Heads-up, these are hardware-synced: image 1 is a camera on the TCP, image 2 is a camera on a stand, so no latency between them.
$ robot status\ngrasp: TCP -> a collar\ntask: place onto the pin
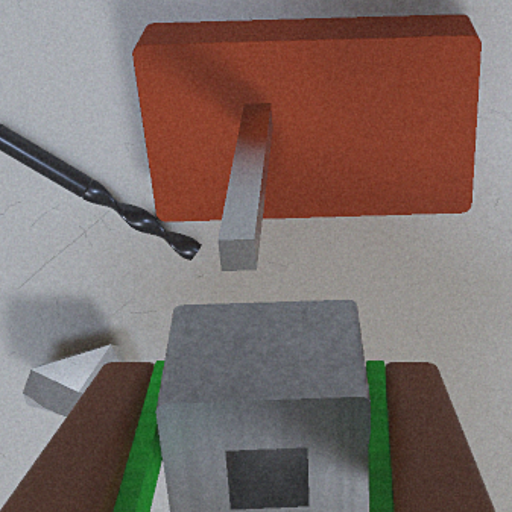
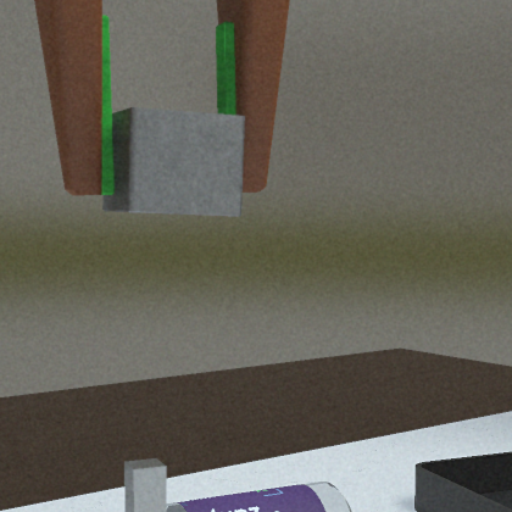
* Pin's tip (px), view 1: (237, 255)
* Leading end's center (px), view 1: (269, 374)
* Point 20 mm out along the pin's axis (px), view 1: (228, 317)
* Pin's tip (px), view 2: (145, 463)
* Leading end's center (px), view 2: (170, 213)
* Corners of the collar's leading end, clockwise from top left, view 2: (101, 211), (205, 215), (243, 216), (128, 212)
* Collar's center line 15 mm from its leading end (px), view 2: (172, 138)
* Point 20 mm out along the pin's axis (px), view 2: (144, 360)
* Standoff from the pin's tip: 47.6 mm
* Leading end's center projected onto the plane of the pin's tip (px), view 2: (172, 448)
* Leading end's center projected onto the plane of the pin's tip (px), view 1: (282, 206)
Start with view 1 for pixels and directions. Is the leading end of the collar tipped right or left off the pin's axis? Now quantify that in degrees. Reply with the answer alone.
Left, 2°
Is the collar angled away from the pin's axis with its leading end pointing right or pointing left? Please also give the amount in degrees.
Left, 2°
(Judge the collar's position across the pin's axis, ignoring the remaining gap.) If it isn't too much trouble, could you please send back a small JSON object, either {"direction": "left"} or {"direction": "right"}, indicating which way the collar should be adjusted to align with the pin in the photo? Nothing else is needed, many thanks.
{"direction": "left"}
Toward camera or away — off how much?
10.7 mm toward the camera.
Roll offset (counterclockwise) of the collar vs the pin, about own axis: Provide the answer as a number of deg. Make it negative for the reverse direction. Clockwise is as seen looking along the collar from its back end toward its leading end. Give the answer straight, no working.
-1
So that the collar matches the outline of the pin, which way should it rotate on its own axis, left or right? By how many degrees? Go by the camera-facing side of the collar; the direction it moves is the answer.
Left, 1°
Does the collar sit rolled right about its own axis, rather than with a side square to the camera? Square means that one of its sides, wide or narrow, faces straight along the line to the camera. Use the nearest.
No
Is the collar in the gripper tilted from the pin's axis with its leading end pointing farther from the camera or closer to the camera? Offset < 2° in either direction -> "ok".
ok
